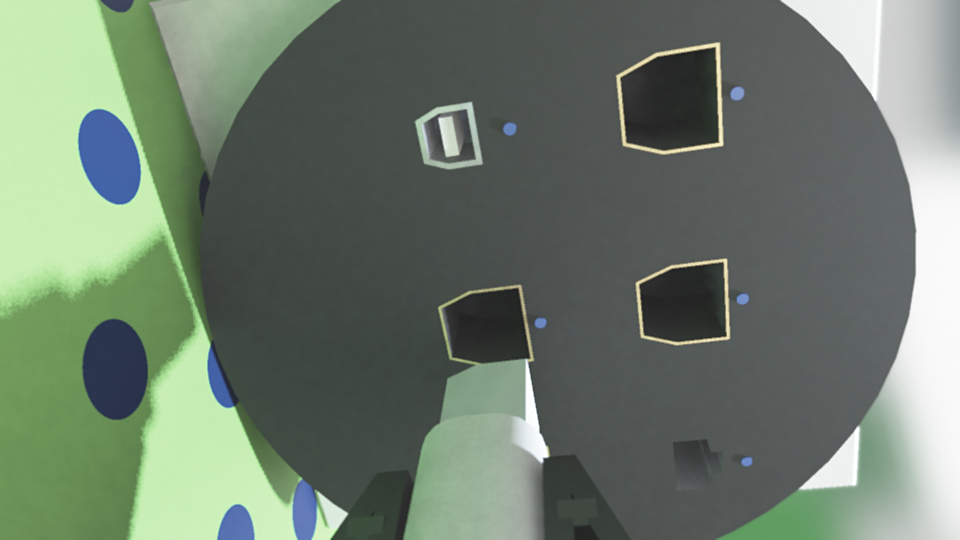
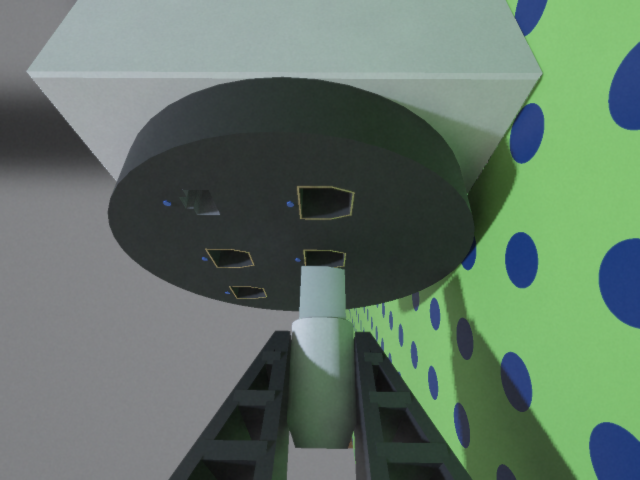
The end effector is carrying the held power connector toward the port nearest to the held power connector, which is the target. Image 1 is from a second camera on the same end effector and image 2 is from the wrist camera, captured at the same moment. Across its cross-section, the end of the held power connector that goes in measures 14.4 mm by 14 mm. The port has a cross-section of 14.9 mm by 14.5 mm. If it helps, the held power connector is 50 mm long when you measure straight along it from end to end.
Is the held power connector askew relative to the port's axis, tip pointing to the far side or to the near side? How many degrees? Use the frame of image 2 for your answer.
Far side, 1.6°

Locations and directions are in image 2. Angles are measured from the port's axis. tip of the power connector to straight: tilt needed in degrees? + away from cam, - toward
-1.6°

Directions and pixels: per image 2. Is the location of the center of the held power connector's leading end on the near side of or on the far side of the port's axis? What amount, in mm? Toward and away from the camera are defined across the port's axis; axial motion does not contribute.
Near side, 8.1 mm

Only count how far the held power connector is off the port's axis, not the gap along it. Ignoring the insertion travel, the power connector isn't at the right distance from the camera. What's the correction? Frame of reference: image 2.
Move it farther from the camera.
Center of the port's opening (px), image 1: [485, 328]
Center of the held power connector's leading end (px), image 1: [492, 397]
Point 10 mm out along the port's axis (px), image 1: [481, 357]
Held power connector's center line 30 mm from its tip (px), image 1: [482, 529]
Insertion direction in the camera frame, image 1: [0.07, -0.42, 0.91]
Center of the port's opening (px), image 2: [324, 259]
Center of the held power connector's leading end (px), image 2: [323, 275]
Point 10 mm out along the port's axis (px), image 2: [324, 284]
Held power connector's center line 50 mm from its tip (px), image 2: [321, 447]
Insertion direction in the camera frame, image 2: [0.01, -0.87, 0.50]
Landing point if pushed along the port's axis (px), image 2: [323, 249]
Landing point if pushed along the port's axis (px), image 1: [495, 365]

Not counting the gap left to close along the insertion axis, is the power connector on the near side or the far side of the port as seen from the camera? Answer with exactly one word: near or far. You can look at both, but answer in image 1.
far
